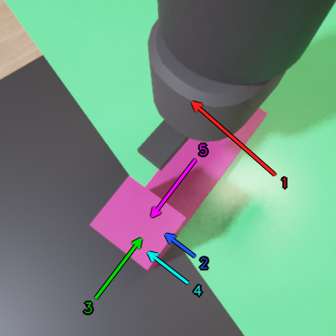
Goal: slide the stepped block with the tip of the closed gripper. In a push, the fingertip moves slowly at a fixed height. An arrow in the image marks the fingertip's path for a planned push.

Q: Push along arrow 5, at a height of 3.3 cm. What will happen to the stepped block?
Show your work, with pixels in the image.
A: The push goes from (195, 160) to (152, 215).
In the image, it goes mostly down.
The center of mass is at (165, 201).
The push's line passes through the center of mass.
Pushing down, through the center of mass, slides it with almost no turn.
Answer: It slides along with almost no turn.
